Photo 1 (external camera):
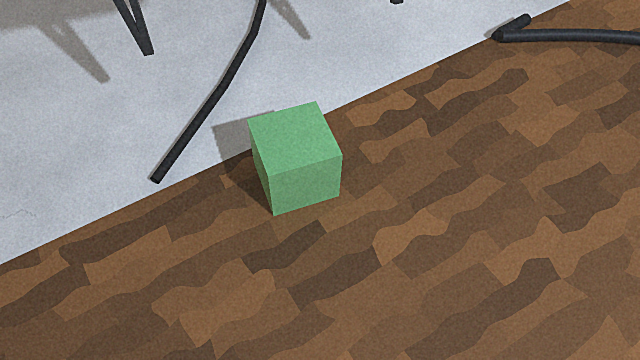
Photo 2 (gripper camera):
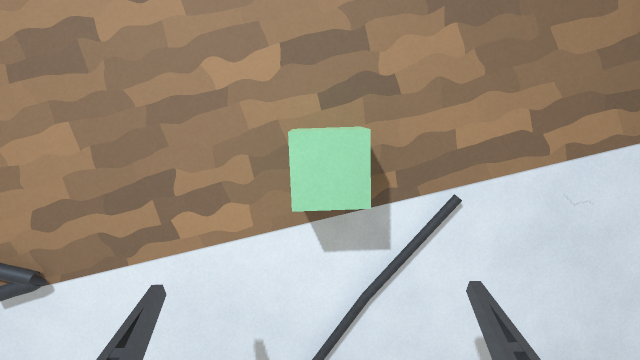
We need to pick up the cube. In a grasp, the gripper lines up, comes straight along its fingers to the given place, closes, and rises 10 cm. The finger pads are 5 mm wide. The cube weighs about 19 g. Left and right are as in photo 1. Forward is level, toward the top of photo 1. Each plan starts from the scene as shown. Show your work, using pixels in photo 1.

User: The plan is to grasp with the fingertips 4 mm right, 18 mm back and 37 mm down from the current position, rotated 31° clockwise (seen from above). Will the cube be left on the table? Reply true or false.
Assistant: Open fingertips: (189, 113) and (403, 152)
Their height above the table: 15 mm
Way in: clear.
The fingers overlap it by 15 mm from their tips.
They meet a corner or a slope.
That's too steep for friction to hold.
Answer: true

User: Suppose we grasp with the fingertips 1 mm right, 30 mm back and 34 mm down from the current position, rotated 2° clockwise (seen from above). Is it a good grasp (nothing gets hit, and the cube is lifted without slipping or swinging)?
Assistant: Open fingertips: (165, 176) and (390, 125)
Their height above the table: 18 mm
Way in: clear.
The fingers overlap it by 11 mm from their tips.
Width at the pads: 27 mm
Once gripped, the pads press on it head-on.
Weight: about 19 g
Center of mass: (294, 159)
The pads can hold that.
Answer: Yes
